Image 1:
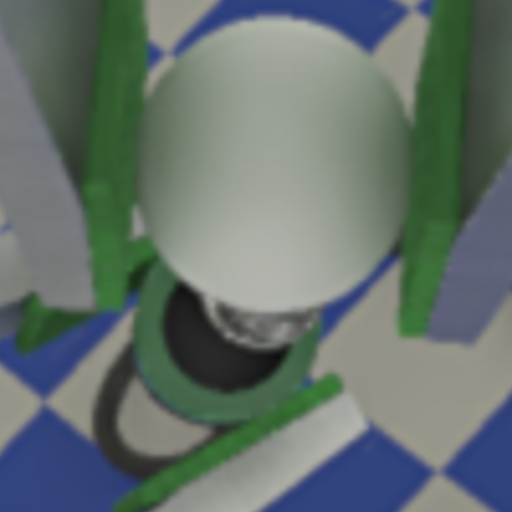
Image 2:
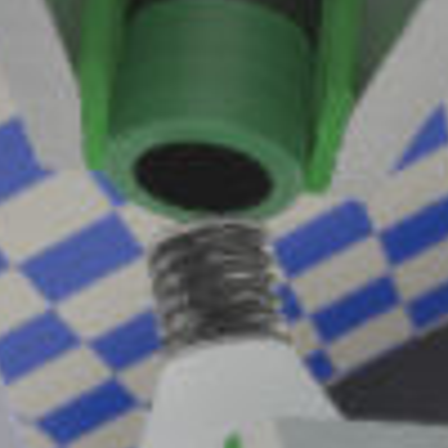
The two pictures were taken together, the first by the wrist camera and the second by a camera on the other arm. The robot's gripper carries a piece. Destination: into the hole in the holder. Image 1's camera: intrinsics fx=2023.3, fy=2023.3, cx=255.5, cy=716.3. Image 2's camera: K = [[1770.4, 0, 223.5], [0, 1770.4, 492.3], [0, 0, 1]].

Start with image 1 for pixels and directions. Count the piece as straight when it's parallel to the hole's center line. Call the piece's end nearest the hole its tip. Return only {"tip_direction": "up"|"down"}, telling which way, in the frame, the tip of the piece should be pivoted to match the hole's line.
{"tip_direction": "up"}
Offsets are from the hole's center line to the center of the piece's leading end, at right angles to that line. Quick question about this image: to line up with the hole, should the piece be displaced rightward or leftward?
It should be displaced leftward.
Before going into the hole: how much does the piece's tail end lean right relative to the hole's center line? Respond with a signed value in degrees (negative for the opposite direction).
-2
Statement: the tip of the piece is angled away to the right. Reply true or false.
true
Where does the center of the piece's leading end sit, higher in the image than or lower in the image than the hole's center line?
Higher
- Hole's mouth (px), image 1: (228, 326)
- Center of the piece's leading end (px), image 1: (263, 291)
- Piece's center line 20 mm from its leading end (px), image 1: (271, 200)
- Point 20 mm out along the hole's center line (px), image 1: (242, 309)
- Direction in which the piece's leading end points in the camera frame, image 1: [-0.03, 0.18, 0.98]
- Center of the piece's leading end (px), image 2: (207, 238)
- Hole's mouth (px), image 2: (202, 178)
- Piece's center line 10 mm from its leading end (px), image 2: (224, 342)
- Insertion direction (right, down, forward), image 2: [0.11, -0.93, 0.34]
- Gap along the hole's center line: 4 mm
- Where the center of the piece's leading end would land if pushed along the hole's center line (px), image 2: (211, 203)
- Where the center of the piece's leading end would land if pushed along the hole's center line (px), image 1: (260, 294)
